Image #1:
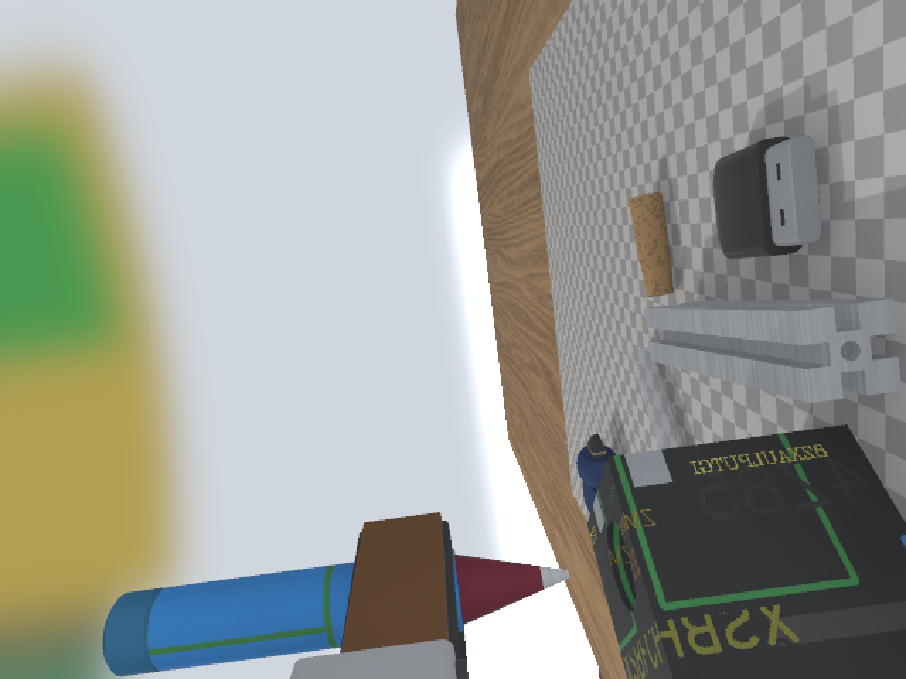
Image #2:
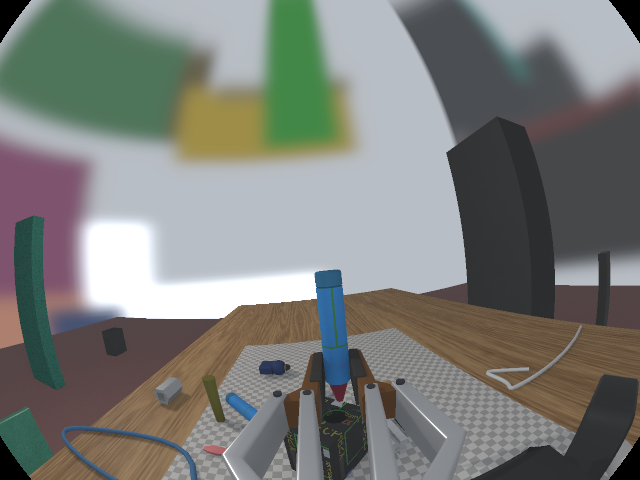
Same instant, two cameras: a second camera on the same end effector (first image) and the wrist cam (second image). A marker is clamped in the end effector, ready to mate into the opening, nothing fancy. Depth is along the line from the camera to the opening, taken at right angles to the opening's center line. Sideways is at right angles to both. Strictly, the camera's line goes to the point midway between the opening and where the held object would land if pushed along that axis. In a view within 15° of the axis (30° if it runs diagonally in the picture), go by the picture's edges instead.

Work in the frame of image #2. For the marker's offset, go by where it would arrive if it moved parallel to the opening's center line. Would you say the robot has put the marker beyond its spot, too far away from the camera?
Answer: No
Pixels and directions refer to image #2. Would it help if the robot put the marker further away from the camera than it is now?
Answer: Yes
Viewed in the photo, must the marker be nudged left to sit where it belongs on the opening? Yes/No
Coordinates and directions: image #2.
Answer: Yes
